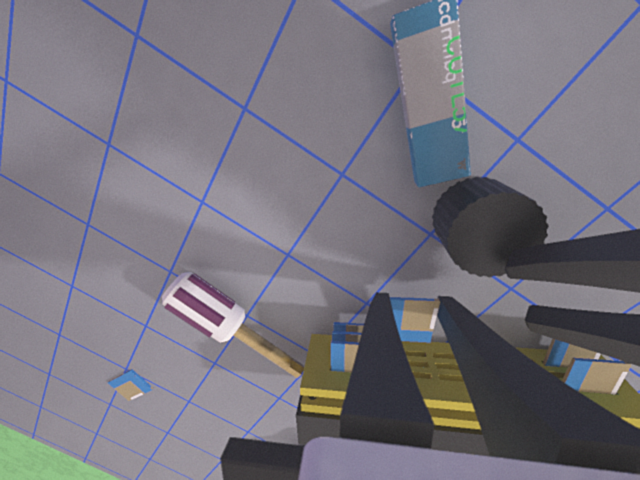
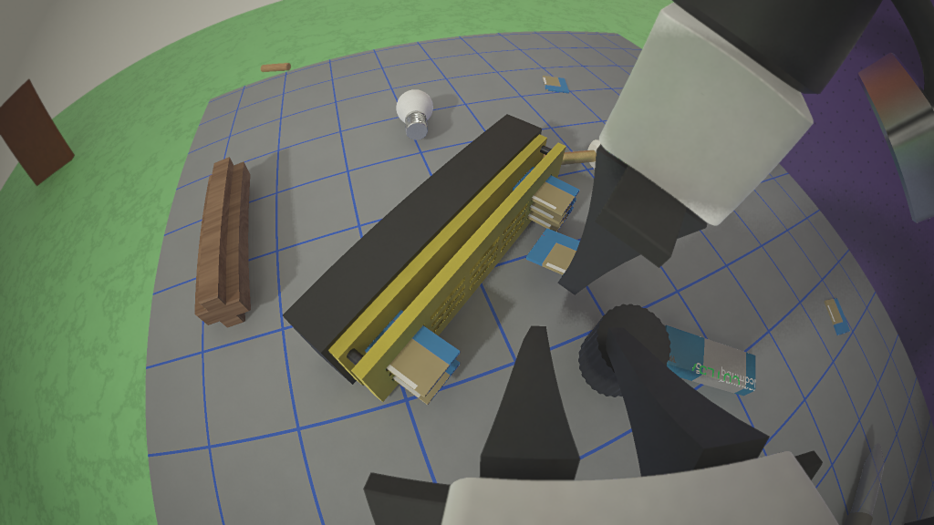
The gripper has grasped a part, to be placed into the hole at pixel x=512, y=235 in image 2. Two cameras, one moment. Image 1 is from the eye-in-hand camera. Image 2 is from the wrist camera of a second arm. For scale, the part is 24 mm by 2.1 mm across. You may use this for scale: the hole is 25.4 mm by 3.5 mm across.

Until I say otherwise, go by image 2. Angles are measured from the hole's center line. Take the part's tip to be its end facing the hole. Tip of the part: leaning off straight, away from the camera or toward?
Away
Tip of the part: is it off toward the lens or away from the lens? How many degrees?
Away from the lens, 8°
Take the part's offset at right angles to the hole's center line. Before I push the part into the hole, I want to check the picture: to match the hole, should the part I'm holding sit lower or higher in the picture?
lower
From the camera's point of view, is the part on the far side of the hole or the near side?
The near side
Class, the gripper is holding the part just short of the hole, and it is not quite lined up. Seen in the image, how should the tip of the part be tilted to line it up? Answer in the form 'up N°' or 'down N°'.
up 7°
